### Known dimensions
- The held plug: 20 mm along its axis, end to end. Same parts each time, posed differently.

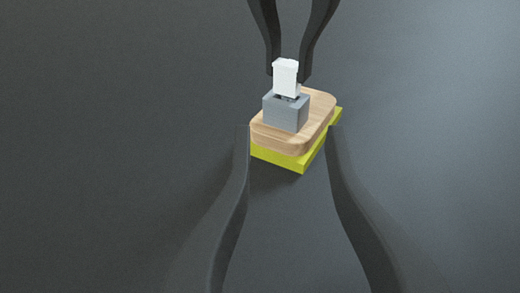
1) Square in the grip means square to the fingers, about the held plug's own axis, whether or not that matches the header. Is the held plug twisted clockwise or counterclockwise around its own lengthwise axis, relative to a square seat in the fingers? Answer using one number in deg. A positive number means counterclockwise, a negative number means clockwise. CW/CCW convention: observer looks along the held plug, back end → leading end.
0
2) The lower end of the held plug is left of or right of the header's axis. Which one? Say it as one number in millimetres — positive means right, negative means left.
0.0
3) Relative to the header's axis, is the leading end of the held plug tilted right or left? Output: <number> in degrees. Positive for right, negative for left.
0
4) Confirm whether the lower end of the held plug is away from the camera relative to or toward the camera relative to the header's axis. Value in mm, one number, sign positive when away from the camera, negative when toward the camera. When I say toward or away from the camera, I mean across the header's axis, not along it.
0.0
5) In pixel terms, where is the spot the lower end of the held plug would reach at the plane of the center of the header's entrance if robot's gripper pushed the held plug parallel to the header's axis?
[286, 96]

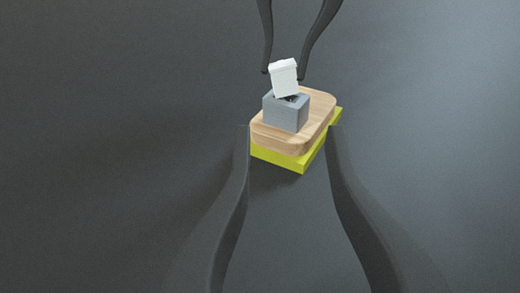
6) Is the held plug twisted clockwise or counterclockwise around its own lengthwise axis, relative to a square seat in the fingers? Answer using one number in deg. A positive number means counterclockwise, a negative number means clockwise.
+15
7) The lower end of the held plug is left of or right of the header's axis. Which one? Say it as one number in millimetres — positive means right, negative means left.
-0.2
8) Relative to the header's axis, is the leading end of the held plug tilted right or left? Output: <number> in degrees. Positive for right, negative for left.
+11
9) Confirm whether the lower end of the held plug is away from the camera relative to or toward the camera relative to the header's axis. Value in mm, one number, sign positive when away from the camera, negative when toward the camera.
+1.8
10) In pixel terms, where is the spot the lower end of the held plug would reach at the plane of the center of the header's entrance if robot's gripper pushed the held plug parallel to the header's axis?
[286, 95]

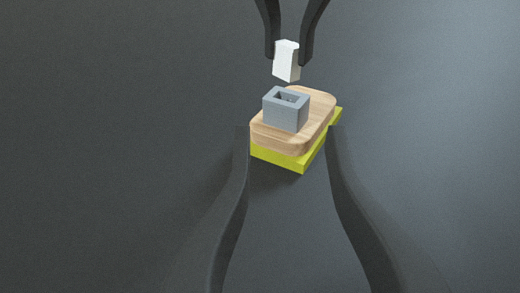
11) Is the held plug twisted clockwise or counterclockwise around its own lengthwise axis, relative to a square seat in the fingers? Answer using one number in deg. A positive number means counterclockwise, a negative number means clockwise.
-21
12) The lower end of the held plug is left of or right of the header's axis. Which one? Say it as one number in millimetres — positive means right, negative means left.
-1.0
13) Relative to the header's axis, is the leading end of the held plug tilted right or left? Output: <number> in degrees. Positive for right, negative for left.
-3
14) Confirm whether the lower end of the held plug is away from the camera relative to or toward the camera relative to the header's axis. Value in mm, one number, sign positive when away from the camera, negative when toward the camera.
-1.8
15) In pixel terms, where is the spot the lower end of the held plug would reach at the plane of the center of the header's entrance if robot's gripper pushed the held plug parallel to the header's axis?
[284, 98]

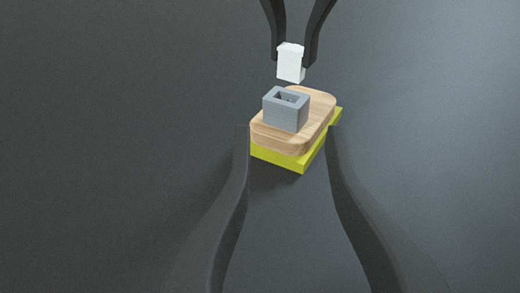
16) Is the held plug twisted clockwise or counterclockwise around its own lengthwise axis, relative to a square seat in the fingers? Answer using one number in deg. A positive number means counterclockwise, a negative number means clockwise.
0
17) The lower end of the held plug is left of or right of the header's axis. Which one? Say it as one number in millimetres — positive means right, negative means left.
+1.9
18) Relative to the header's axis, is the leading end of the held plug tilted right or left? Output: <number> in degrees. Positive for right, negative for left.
-2
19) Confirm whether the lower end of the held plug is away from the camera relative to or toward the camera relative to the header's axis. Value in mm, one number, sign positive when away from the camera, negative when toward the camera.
+4.7
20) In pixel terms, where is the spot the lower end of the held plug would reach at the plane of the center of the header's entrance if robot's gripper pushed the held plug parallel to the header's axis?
[289, 93]

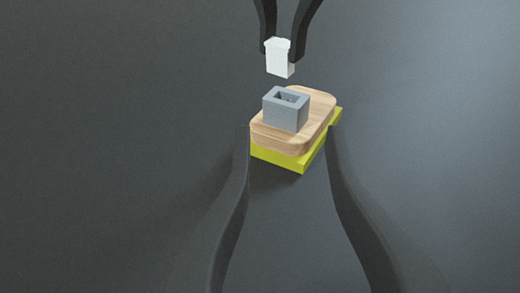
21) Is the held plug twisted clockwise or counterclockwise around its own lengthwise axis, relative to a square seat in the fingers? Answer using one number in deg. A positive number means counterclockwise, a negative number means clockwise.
0
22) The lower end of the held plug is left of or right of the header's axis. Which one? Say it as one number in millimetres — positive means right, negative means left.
-4.3
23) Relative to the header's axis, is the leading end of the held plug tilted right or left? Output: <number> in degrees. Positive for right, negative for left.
+2
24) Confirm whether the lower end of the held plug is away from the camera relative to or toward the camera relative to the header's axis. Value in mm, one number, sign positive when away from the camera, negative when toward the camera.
+6.6
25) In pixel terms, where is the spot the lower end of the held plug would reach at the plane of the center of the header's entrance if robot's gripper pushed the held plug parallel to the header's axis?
[280, 91]
